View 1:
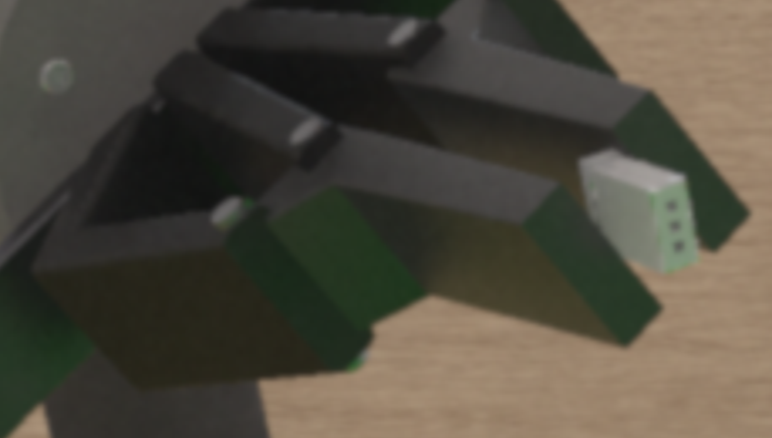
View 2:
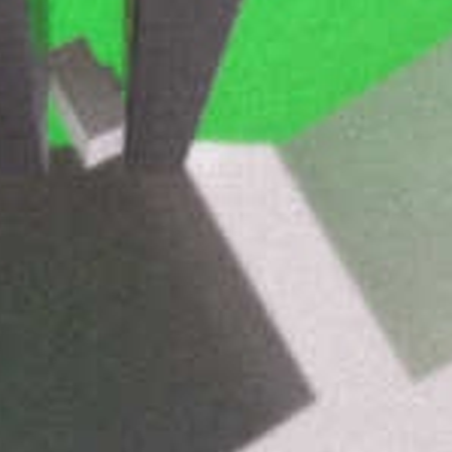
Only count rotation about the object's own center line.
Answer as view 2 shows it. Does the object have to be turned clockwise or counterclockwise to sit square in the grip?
clockwise
